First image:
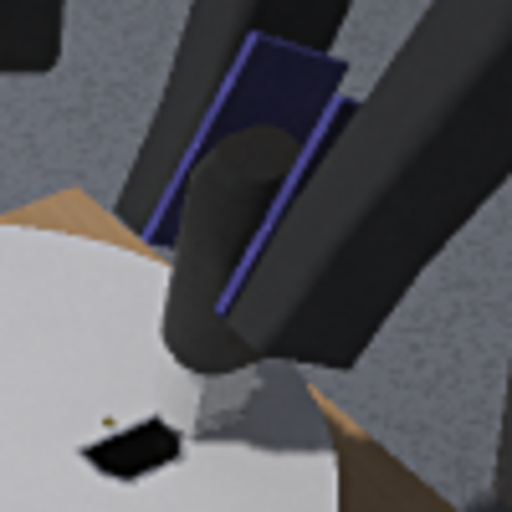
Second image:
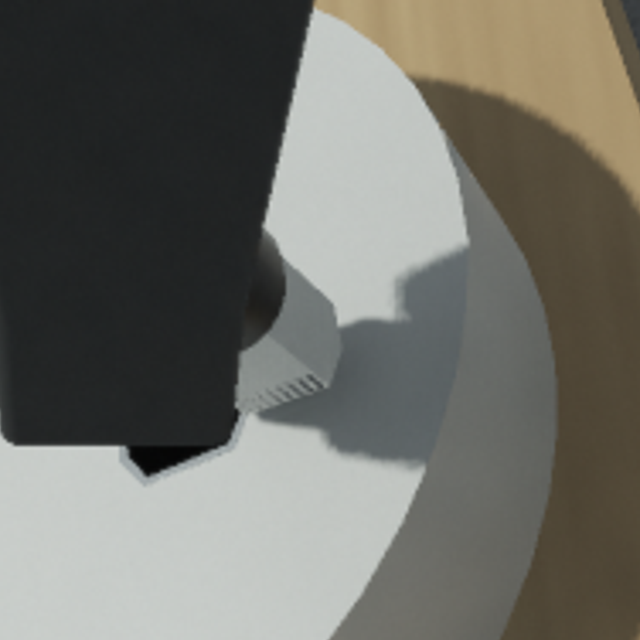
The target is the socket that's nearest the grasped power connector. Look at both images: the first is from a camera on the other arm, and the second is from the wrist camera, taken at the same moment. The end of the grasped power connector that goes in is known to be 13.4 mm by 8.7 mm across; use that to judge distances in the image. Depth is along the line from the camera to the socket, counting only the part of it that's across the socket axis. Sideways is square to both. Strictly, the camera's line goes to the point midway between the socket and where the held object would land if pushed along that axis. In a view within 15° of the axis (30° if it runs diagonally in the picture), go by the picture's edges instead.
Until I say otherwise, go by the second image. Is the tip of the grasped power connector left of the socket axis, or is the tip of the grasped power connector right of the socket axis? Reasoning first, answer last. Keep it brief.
Bottom at (281, 363), socket at (183, 426)
Gap along the axis ≈ 2.1 mm
Pushed straight in, it lands at (291, 374)
Its miss has a component of 113.6 px right
Scale that way ≈ 9.64 px/mm
Offset = 113.6 / 9.64 = 11.8 mm
Answer: Right
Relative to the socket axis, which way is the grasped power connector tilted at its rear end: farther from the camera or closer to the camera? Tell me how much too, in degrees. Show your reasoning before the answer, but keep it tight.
If it were straight, the grasped power connector would be seen about 44° from end-on
It's seen about 33° from end-on
Its rear end leans 44 - 33 = 11° closer to the camera, so its bottom points farther from the camera
Answer: Closer, 11 deg
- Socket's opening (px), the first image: (136, 451)
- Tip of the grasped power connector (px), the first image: (202, 407)
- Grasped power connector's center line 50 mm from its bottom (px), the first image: (253, 182)
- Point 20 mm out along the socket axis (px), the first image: (136, 351)
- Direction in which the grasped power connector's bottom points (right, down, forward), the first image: [-0.03, 0.71, 0.70]
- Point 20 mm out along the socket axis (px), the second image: (81, 324)
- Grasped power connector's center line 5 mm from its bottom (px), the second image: (260, 346)
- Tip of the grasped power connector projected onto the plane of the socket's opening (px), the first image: (201, 417)
